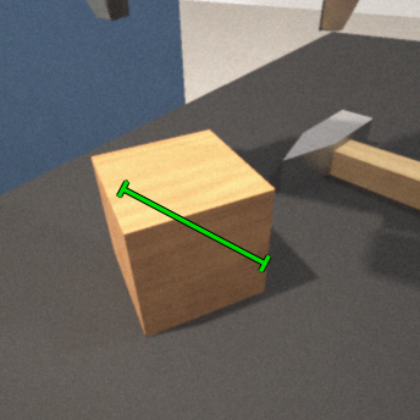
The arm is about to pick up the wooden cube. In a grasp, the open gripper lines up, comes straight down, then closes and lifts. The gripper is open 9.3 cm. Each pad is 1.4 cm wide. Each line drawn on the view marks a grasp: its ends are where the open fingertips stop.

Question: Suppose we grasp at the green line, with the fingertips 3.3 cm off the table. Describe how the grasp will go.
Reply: It's held firmly, and lifts cleanly.
